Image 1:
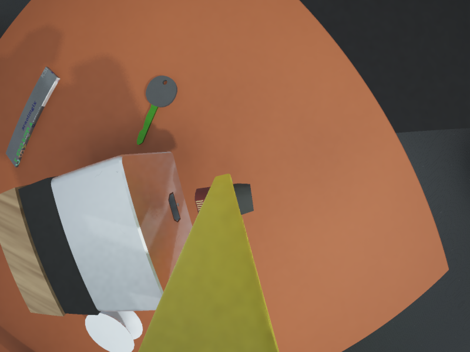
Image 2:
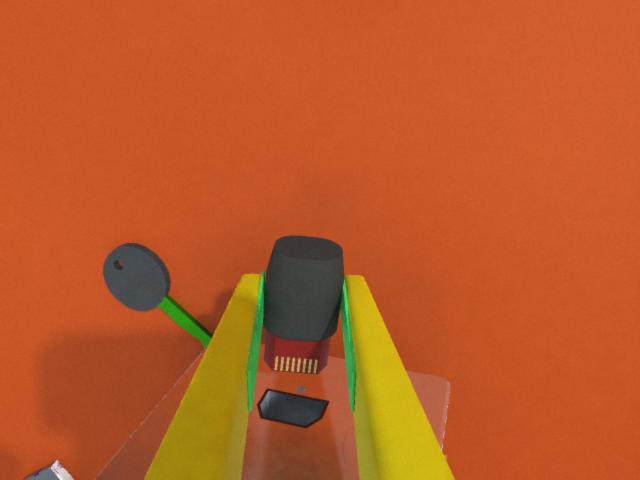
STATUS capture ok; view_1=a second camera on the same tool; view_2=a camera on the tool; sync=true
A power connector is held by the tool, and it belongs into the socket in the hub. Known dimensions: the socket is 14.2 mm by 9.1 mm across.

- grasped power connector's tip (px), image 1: [198, 204]
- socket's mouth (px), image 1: [174, 207]
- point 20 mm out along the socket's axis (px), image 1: [210, 199]
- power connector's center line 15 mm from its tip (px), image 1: [226, 200]
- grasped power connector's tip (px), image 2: [295, 361]
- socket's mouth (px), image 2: [290, 408]
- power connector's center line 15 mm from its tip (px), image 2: [302, 302]
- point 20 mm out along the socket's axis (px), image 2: [291, 333]
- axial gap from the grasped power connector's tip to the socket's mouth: 13 mm
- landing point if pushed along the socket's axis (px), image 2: [294, 409]
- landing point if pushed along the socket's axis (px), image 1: [174, 209]
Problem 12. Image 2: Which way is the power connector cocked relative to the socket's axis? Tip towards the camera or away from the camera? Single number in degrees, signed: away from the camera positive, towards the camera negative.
2
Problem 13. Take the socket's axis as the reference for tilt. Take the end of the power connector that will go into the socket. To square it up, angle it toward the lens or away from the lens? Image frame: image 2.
Toward the lens
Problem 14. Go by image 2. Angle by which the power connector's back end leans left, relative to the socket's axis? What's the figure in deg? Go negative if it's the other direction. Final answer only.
-5
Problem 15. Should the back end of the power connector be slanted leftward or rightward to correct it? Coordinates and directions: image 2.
It should be slanted leftward.
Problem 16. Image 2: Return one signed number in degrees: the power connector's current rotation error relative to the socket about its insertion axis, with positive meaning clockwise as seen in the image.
-17
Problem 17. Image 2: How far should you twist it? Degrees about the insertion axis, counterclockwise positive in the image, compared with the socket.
-17
